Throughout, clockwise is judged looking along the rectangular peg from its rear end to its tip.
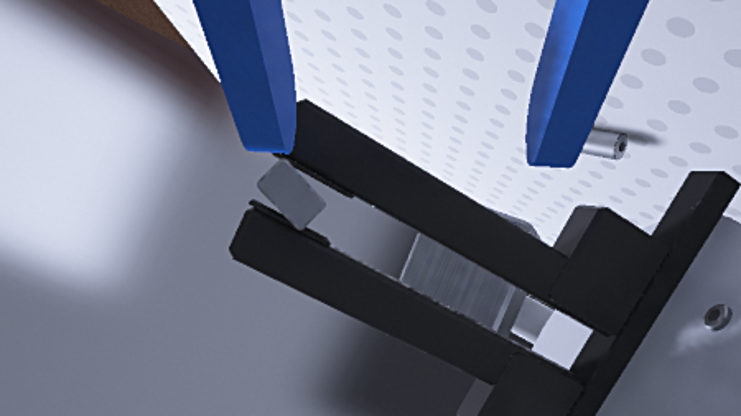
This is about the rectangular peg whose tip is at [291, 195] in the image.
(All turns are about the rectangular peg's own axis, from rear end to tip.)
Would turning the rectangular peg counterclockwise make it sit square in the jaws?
no
